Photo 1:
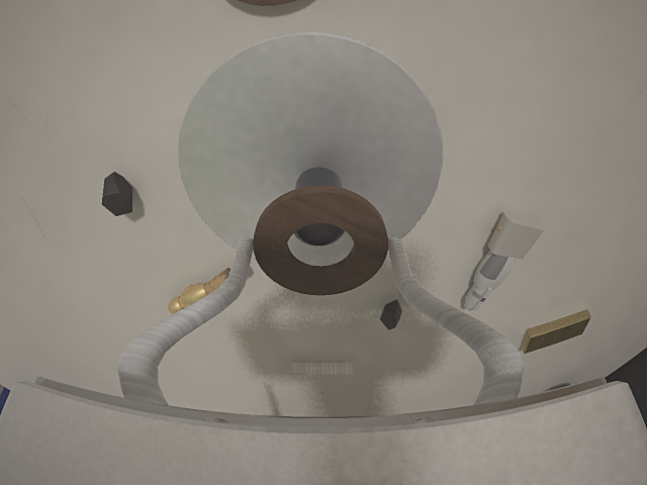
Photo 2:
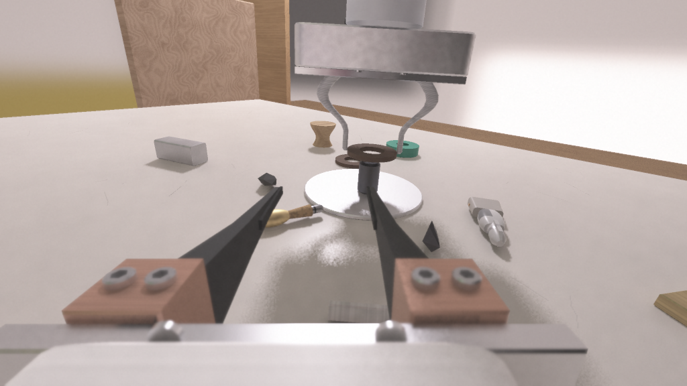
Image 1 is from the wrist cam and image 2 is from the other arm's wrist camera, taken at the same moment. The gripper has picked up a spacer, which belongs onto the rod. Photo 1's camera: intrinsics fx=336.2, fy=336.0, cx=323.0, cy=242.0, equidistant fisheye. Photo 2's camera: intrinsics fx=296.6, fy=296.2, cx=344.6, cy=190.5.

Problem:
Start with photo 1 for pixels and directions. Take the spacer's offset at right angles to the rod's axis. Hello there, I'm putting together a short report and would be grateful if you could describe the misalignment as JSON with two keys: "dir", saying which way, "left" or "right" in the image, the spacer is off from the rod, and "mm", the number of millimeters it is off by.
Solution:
{"dir": "right", "mm": 0.8}

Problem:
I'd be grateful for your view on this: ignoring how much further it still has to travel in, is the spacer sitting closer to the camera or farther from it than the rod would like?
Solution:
farther
